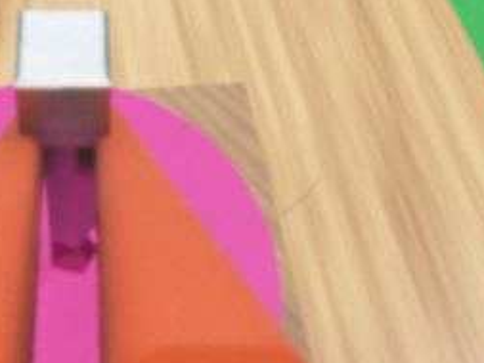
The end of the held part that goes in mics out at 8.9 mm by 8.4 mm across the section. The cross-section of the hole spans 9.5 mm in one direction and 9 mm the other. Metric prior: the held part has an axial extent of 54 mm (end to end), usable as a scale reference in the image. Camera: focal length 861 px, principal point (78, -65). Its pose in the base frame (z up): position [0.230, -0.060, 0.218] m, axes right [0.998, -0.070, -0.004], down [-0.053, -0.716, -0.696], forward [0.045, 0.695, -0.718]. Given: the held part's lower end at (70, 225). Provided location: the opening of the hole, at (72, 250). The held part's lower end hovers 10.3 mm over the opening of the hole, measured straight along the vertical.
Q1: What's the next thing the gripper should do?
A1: Turn the held part 4.0° anticlockwise, as seen from its rear end. Then slide it straight in.
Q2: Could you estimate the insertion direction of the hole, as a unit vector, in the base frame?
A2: [0.00, 0.00, -1.00]
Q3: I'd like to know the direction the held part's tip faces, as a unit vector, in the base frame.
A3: [0.01, -0.01, -1.00]
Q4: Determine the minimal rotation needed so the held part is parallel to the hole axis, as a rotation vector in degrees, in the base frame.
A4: [1, 0, 0]
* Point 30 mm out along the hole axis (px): (70, 171)
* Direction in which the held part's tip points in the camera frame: [0.01, 0.70, 0.71]
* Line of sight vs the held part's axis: 26.2°
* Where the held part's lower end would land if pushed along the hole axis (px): (71, 249)
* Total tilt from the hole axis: 0.8°
